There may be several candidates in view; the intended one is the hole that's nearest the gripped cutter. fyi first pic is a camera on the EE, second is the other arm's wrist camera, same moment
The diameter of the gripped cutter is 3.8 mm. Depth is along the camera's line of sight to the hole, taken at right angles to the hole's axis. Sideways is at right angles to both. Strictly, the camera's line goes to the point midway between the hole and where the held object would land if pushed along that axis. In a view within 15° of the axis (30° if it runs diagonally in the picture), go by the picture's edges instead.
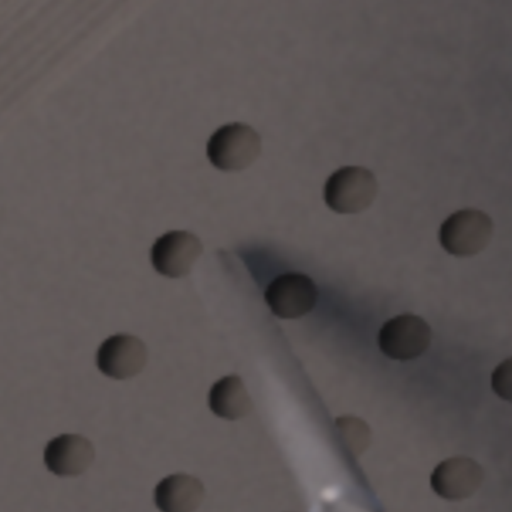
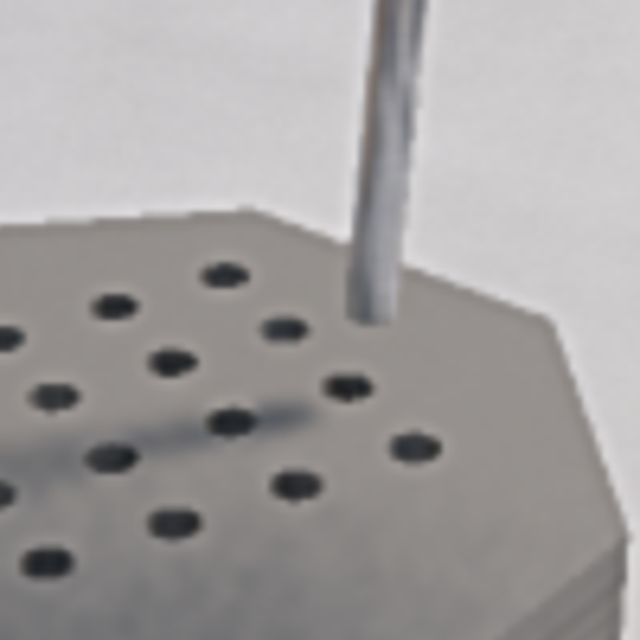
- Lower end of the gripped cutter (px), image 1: [217, 270]
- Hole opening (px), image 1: [176, 254]
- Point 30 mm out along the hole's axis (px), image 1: [374, 496]
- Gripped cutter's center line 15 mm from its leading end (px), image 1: [278, 384]
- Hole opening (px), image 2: [346, 387]
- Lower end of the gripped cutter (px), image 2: [369, 316]
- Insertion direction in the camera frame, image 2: [0.02, 0.76, 0.65]
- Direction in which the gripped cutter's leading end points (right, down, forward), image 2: [-0.07, 0.83, 0.56]
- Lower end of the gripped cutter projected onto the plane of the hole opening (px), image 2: [368, 397]
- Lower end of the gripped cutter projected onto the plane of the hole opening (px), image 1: [181, 228]
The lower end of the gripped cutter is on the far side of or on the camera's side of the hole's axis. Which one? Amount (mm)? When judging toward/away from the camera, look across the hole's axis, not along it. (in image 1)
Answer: 1.6 mm to the camera's side
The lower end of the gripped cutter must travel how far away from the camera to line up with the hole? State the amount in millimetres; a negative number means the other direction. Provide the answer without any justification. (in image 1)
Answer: 1.6
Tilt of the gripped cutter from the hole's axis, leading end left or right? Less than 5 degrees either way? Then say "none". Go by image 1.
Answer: Right
